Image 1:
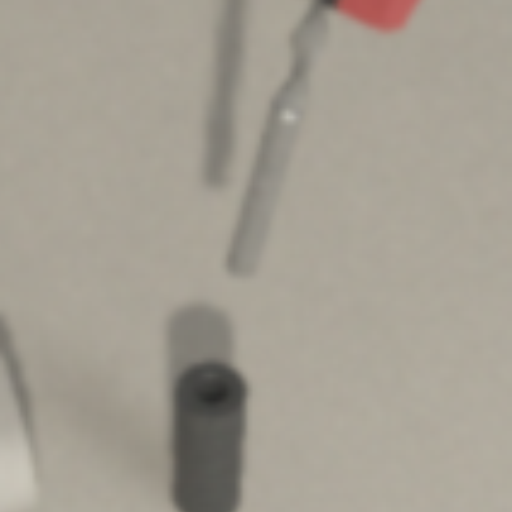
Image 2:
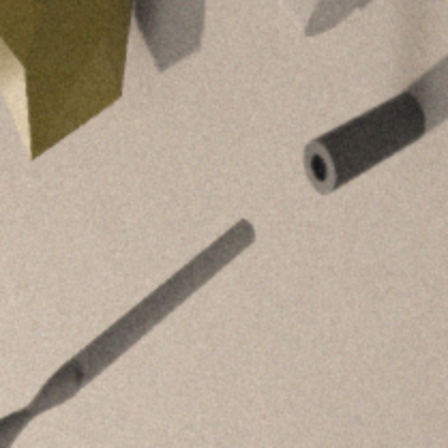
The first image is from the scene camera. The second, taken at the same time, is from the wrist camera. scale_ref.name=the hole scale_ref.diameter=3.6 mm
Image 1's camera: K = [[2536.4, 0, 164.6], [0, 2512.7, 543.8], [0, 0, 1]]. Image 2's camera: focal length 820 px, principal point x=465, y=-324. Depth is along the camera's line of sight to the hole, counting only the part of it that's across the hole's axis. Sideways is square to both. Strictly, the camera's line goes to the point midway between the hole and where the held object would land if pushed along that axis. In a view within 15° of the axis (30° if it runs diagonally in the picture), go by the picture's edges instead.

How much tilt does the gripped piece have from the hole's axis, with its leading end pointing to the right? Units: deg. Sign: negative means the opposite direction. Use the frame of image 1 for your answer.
-9
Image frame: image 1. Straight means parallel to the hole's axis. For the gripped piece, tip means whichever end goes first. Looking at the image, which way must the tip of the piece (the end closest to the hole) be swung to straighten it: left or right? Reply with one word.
right
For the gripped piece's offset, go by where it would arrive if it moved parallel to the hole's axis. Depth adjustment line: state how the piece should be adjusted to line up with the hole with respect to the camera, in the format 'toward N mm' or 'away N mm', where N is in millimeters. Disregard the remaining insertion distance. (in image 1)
toward 3.5 mm
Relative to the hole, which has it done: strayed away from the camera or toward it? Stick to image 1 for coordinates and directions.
away
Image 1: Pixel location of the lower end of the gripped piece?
x=240, y=268
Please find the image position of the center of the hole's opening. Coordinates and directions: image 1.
x=211, y=389
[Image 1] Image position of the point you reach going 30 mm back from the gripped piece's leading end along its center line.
x=305, y=48
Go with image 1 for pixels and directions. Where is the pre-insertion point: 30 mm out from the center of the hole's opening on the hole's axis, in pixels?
x=220, y=183
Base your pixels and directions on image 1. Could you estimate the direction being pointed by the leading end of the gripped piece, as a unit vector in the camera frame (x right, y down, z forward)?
[-0.17, 0.56, 0.81]
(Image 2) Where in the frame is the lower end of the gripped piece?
x=248, y=229
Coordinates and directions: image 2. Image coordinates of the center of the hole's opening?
x=318, y=167
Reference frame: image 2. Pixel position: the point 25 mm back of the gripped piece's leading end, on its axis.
x=56, y=390
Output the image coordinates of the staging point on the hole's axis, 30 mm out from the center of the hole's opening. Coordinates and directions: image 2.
x=115, y=282
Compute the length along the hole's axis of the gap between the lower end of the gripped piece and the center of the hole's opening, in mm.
14.6 mm
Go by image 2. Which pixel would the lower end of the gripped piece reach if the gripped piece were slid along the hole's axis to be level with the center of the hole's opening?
x=337, y=177
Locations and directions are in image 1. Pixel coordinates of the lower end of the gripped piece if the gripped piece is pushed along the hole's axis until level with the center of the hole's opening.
x=235, y=364
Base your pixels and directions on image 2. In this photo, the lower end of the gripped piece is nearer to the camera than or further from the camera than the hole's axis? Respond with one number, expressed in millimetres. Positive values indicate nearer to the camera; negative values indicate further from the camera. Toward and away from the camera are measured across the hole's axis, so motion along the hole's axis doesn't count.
3.5
